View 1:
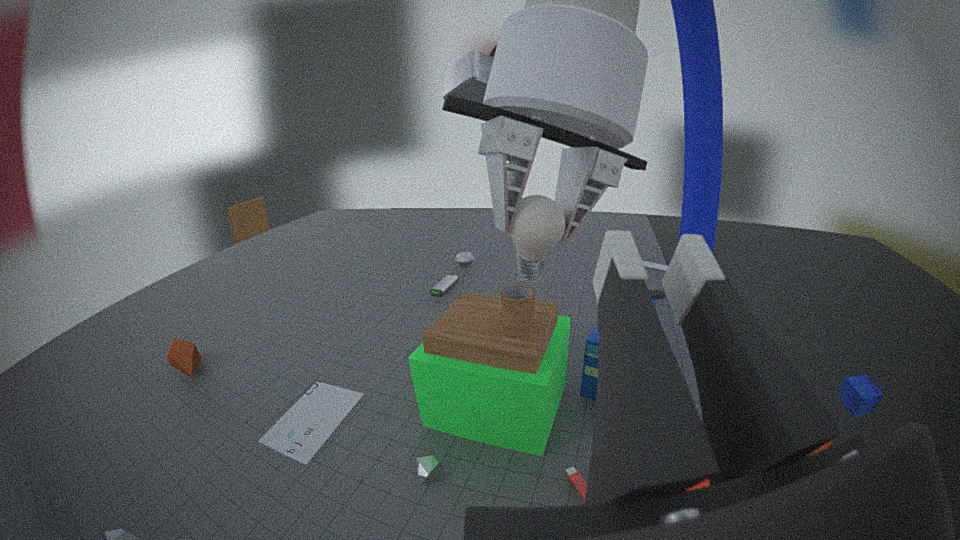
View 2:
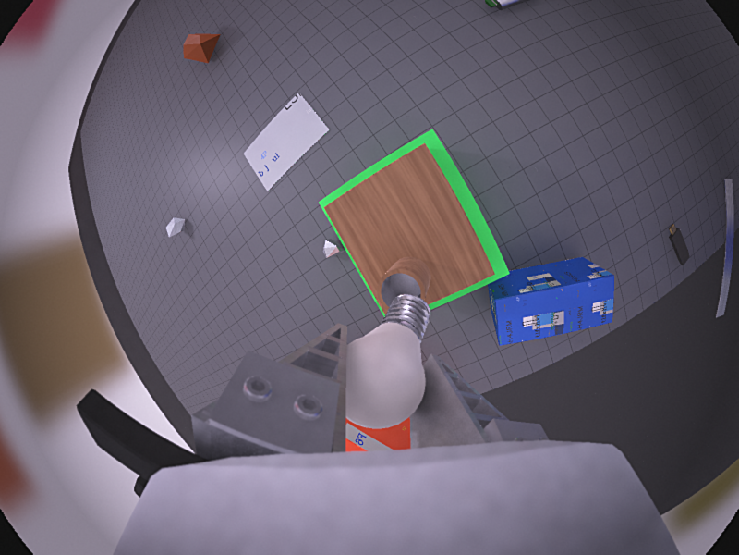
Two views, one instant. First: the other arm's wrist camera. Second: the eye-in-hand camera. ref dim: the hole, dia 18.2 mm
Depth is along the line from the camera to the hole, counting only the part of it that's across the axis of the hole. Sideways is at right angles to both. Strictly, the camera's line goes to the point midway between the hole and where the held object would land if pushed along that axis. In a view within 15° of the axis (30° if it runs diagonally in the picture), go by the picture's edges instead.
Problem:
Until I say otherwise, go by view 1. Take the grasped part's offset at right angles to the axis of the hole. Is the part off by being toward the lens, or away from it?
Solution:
Away from the lens, 2.9 mm.
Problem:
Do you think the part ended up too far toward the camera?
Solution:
No
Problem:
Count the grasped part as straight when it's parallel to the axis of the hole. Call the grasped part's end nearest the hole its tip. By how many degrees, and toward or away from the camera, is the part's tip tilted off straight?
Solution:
19 degrees, away from the camera.
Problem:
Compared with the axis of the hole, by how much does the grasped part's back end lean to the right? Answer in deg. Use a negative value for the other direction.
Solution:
8
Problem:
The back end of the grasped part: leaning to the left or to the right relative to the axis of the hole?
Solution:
right
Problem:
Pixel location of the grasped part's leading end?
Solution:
(528, 274)
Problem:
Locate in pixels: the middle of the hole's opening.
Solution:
(517, 292)
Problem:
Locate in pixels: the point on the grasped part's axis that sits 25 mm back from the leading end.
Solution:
(533, 240)
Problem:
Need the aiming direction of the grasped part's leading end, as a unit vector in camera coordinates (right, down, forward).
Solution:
[-0.05, 0.76, 0.65]
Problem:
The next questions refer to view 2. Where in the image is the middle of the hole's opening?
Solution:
(400, 293)
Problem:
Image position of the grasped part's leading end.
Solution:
(411, 309)
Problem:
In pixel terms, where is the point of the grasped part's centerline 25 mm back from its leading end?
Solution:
(389, 356)
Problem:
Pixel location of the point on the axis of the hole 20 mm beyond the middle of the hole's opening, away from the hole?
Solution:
(389, 310)
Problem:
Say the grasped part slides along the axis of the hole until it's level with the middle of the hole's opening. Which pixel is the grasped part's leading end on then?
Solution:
(415, 299)
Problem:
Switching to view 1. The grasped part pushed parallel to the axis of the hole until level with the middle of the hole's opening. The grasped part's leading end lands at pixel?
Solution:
(528, 290)
